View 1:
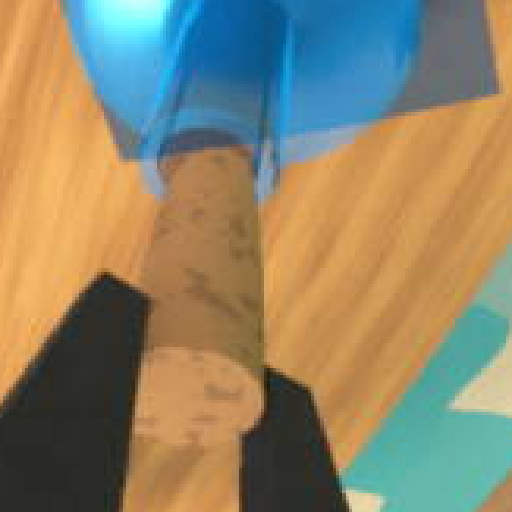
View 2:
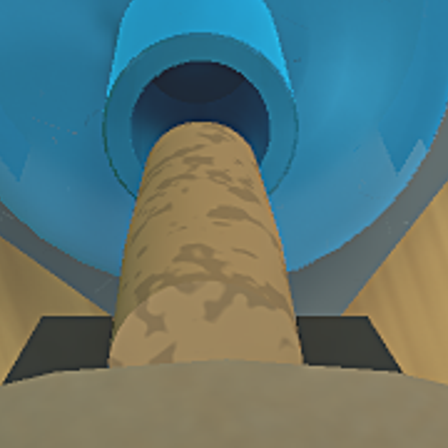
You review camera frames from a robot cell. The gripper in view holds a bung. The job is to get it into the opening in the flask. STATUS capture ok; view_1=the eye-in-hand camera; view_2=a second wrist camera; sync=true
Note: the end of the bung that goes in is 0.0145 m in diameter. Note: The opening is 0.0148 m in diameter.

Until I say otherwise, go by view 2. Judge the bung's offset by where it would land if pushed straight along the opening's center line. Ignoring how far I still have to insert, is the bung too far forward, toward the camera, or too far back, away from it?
It's too far back.
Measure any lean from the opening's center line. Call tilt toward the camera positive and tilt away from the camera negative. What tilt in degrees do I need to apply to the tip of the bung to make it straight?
-5°
